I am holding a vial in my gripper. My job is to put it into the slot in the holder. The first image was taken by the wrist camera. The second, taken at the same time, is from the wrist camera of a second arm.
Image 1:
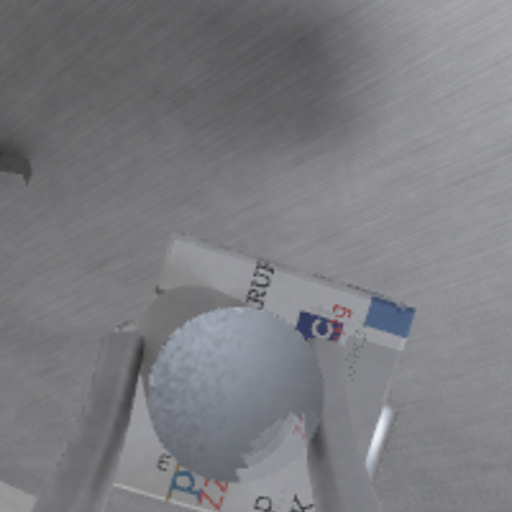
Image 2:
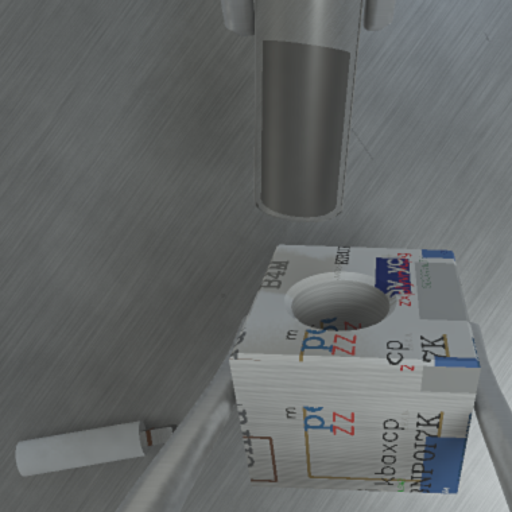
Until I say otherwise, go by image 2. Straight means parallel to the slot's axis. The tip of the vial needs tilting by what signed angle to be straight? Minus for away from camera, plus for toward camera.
-2°
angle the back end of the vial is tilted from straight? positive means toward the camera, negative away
-2°
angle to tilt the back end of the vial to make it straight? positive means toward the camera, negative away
+2°
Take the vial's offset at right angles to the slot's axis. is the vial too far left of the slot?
yes
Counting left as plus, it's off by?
10.8 mm
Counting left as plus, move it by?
-10.8 mm
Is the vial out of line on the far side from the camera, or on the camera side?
On the far side from the camera, 15.7 mm.
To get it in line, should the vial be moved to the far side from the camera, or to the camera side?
To the camera side, 15.7 mm.
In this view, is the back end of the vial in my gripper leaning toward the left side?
No
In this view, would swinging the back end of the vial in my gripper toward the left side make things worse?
No
